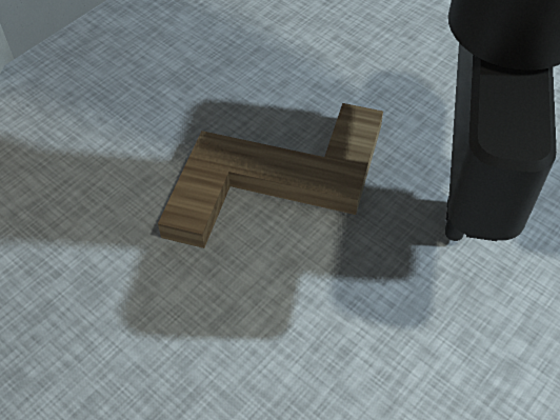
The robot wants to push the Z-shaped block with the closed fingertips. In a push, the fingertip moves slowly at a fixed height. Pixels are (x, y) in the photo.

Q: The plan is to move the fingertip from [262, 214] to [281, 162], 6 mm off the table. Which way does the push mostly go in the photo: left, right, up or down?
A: up

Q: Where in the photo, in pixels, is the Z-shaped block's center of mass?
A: [277, 171]

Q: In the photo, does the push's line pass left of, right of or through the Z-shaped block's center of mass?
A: Through it

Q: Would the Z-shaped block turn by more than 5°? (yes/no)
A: no
